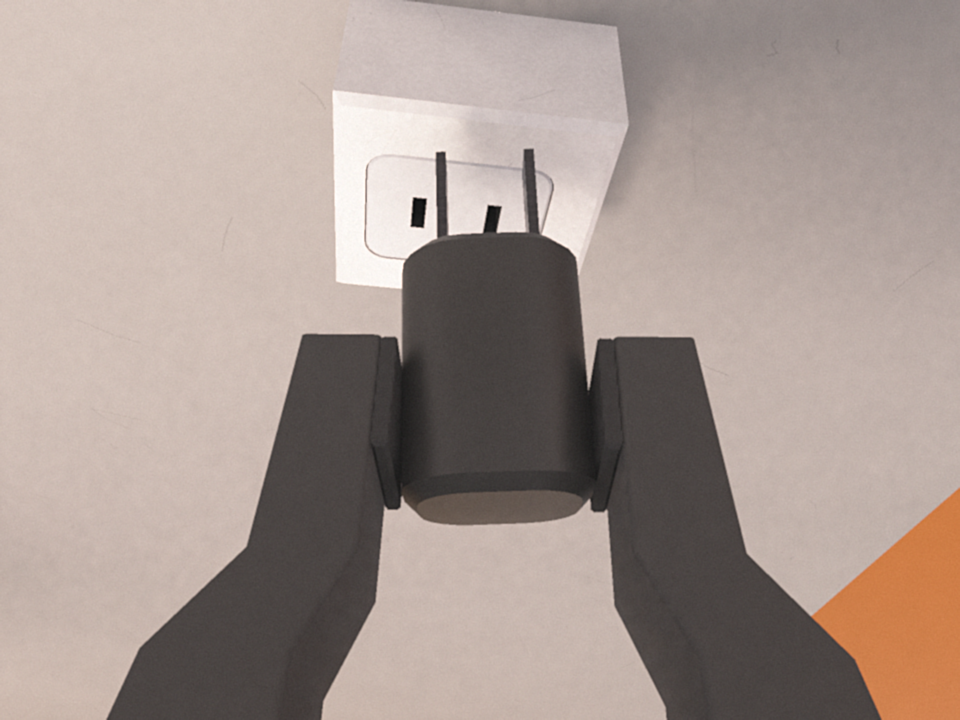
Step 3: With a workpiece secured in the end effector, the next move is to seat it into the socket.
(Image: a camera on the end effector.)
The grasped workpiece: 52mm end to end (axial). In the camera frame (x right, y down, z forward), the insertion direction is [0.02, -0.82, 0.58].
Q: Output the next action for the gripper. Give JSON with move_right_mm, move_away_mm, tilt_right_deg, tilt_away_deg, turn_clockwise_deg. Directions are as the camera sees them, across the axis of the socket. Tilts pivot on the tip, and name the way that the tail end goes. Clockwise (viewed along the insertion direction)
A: {"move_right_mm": -4.3, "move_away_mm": 19.9, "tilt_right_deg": -3, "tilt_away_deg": -12, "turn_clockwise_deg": 8}
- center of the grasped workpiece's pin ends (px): [484, 161]
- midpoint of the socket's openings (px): [455, 216]
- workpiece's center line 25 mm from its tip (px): [491, 313]
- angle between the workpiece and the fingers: 13°
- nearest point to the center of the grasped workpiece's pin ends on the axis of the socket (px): [453, 252]
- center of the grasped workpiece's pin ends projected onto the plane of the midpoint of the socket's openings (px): [485, 124]
